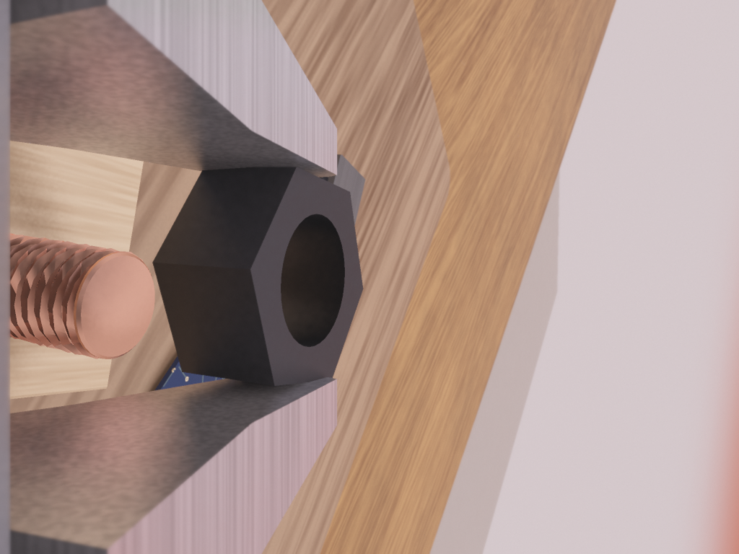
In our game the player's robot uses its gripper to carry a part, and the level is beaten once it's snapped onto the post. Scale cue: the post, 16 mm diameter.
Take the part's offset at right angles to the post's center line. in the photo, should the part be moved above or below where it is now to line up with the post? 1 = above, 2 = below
2
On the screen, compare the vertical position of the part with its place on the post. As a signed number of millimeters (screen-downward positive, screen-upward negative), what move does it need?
+7.0 mm
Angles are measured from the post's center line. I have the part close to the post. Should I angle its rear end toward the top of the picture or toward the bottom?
Bottom
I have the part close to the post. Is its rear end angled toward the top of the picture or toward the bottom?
Top
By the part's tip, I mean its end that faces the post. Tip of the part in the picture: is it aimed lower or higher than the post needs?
lower
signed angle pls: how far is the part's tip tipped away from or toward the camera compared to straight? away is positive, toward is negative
+2°
